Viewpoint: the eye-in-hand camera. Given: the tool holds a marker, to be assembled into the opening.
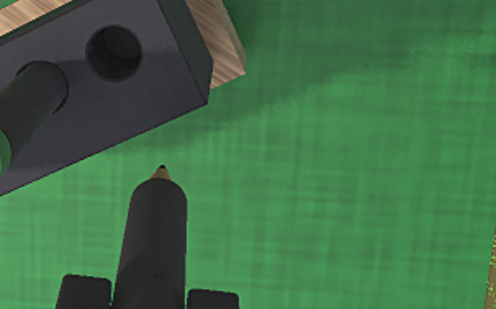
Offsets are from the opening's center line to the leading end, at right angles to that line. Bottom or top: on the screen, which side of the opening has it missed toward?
bottom
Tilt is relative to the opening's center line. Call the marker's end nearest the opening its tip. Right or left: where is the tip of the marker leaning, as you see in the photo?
left
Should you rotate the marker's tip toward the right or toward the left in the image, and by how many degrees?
Toward the right, 2.4°
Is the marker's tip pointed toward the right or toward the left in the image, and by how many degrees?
Toward the left, 2.4°
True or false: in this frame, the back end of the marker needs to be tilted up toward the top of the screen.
True
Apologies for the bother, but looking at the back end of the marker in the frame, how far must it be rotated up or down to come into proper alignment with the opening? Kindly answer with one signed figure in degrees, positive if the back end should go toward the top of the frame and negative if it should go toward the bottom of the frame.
+2.1°
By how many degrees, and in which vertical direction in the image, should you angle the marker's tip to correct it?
2.1° down
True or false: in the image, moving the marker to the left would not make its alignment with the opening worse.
True
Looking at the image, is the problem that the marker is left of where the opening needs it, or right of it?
It's right of it.
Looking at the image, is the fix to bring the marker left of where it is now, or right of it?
The fix is to bring it left.
